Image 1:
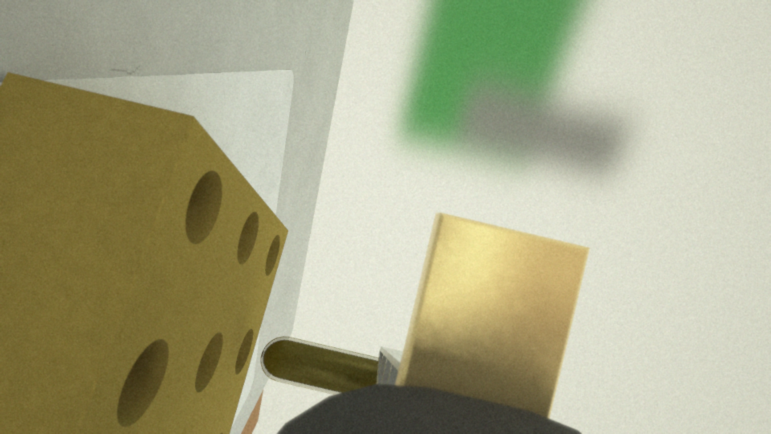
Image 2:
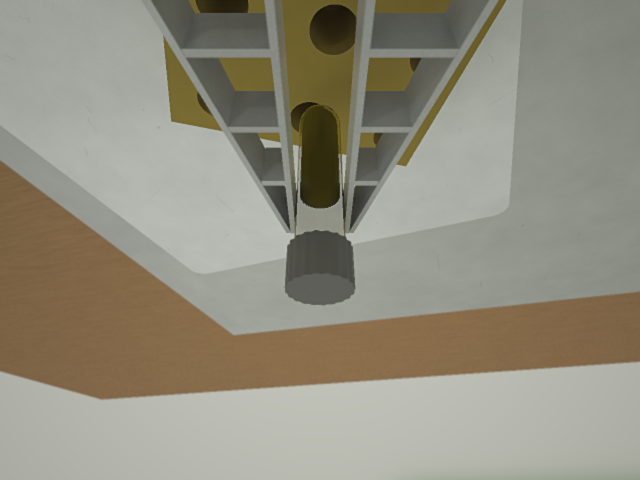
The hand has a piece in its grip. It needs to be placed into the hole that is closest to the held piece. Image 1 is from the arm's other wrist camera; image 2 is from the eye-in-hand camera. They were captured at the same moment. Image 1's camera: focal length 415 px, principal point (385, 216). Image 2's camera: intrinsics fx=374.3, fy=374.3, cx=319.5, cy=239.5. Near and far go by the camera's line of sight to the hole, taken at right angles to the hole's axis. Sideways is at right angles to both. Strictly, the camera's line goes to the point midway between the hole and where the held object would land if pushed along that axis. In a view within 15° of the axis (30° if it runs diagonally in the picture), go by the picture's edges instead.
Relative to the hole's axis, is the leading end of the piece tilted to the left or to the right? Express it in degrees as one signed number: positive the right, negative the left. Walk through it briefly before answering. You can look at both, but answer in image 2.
Leading end at (319, 113)
50 mm back along its center line: (319, 204)
If it were straight, that would be at (319, 204)
The difference has a component of 0.0 px to the left
At about 2.88 px/mm, that's 0.0 / 2.88 = 0.0 mm
Its back end leans asin(0.0 / 50) = 0° that way
Final answer: 0

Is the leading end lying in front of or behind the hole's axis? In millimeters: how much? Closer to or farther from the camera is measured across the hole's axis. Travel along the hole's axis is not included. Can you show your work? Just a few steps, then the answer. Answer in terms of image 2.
Image 2: leading end at (319, 113), hole at (309, 119)
Image 1: leading end at (262, 353), hole at (244, 351)
Let g be the gap along the axis, d the offset away from image 2's camera, and s the offset to the right in image 2
s ≈ 4.5 mm
In image 2 it looks -2.5 mm out along the axis: 0.61 g + 0.79 d - 0.02 s = -2.5
In image 1 it looks 6.7 mm out along the axis: 0.97 g + 0.21 d - 0.08 s = 6.7
Solving: g = 9.5 mm, d = -10.4 mm
Final answer: 10.4 mm in front

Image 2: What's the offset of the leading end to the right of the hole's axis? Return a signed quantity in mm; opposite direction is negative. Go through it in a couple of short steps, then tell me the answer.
Leading end at (319, 113), hole at (309, 119)
Gap along the axis ≈ 9.5 mm
Pushed straight in, it lands at (319, 99)
Its miss has a component of 9.9 px to the right
Scale that way ≈ 2.23 px/mm
Offset = 9.9 / 2.23 = 4.4 mm
Final answer: 4.4
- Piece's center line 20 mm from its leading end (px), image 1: (312, 365)
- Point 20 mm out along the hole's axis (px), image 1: (291, 362)
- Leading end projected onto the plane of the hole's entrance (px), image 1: (238, 348)

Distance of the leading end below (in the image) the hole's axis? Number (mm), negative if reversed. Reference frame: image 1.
-0.6
